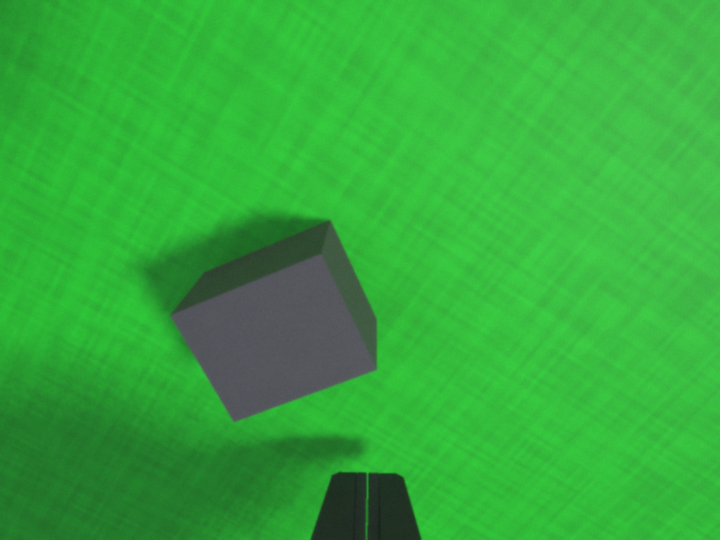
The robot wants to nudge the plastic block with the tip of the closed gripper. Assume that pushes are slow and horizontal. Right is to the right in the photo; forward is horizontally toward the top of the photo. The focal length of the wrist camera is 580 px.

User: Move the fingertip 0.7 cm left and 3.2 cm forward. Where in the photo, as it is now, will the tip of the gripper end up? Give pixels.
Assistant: [332, 335]

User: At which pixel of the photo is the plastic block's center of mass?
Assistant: [283, 317]

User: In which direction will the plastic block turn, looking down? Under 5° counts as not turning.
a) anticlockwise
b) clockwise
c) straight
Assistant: a
